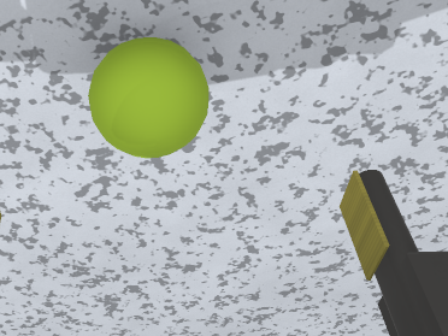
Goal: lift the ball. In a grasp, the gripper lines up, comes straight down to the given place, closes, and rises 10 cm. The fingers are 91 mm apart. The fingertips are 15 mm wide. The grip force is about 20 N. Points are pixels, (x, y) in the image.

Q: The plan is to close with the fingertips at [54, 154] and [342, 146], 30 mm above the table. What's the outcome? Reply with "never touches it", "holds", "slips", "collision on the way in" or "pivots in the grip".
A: slips
